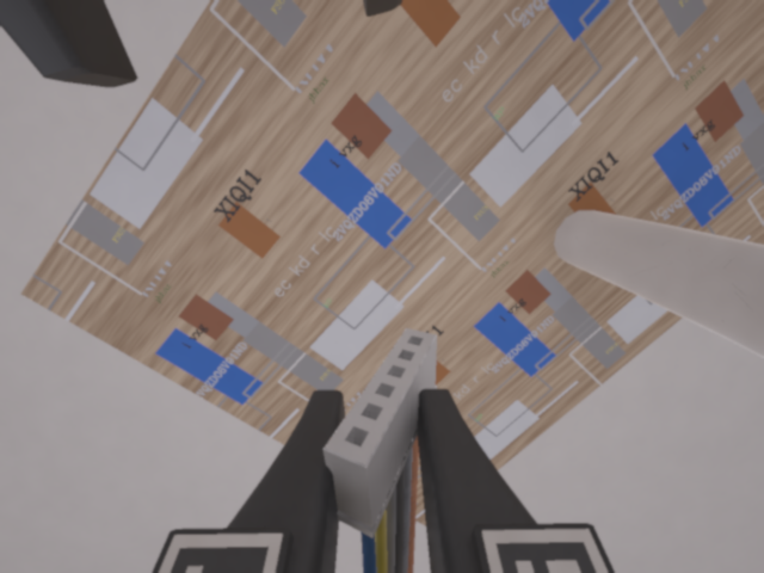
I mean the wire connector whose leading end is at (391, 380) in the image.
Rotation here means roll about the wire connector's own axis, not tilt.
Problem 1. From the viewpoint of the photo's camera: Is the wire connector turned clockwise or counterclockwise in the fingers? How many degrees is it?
26 degrees clockwise
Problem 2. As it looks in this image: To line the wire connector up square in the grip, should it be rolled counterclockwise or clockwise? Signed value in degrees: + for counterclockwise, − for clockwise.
26
